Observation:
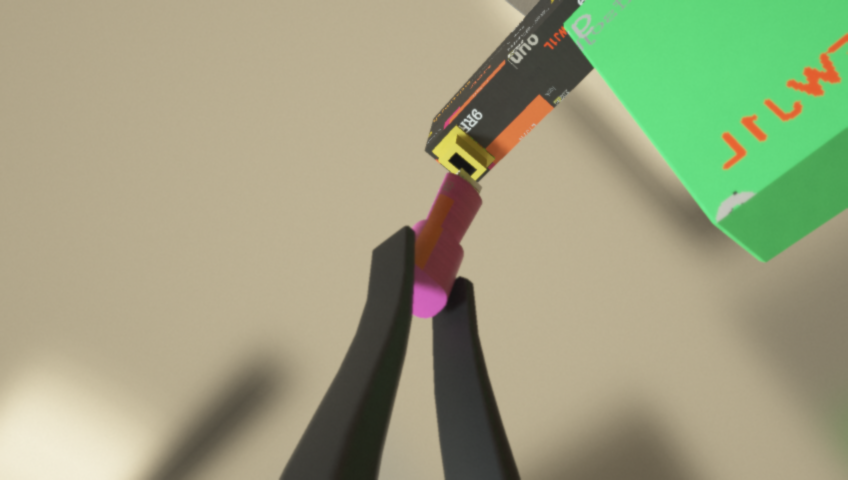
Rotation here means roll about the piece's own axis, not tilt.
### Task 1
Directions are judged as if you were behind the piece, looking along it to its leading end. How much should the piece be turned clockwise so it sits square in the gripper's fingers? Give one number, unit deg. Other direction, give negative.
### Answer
10
